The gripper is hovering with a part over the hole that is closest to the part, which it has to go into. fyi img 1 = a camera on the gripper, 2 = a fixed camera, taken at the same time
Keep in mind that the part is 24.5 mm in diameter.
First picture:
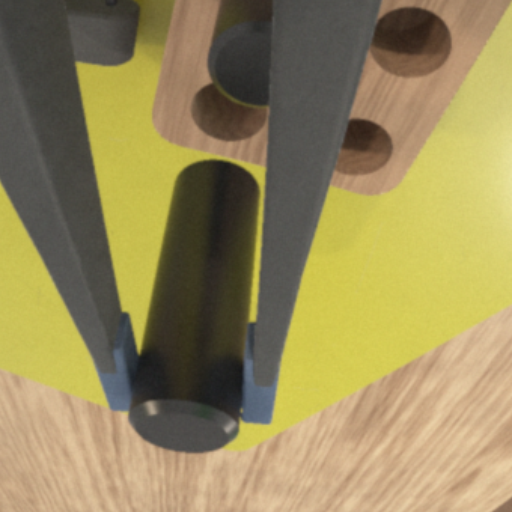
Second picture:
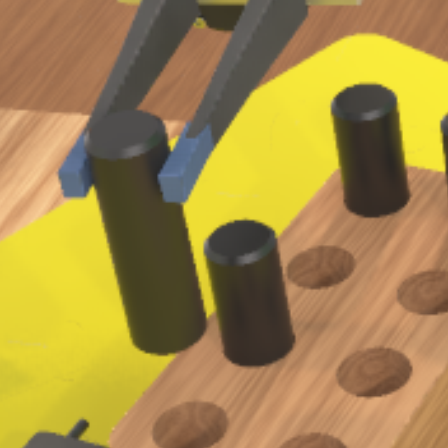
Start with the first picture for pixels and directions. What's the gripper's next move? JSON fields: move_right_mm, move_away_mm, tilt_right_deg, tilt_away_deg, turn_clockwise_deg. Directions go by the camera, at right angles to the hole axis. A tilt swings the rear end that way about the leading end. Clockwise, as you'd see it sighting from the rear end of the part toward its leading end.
{"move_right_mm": -0.1, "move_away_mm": 0.0, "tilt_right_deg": 0, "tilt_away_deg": -1, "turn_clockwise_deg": 0}
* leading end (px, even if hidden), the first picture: [217, 187]
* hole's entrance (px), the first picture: [228, 111]
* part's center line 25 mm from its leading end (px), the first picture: [208, 251]
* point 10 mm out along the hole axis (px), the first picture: [226, 129]
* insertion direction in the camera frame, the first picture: [0.12, -0.88, 0.46]
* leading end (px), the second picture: [170, 333]
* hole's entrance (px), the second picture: [190, 427]
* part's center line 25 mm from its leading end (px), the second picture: [155, 270]
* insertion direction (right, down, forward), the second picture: [0.13, 0.86, 0.49]
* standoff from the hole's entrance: 38.2 mm
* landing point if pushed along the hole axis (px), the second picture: [190, 427]
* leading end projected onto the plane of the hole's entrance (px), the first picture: [228, 111]
